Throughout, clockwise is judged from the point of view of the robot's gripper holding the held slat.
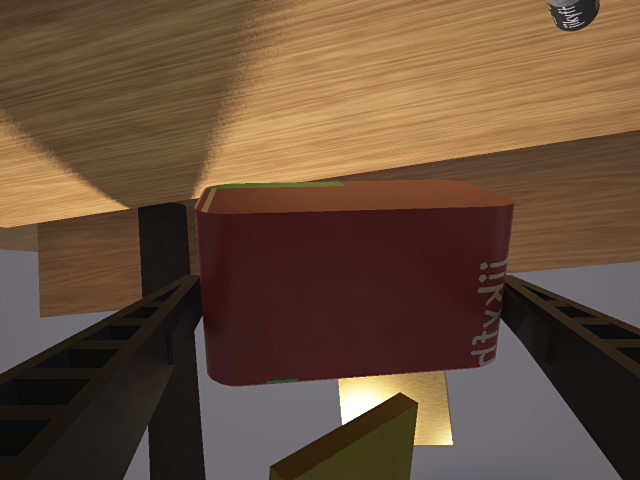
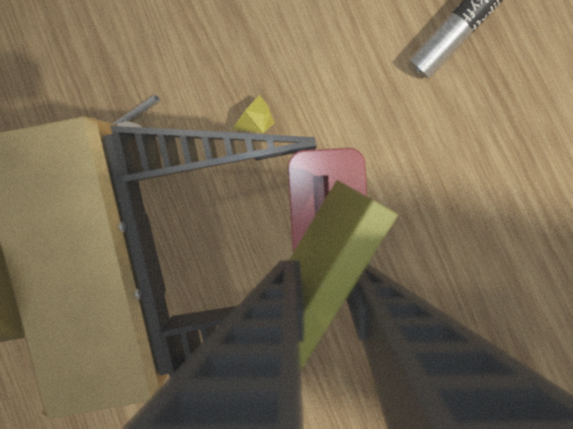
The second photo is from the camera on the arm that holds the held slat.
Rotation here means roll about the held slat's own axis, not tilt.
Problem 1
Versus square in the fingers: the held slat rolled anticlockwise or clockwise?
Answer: clockwise
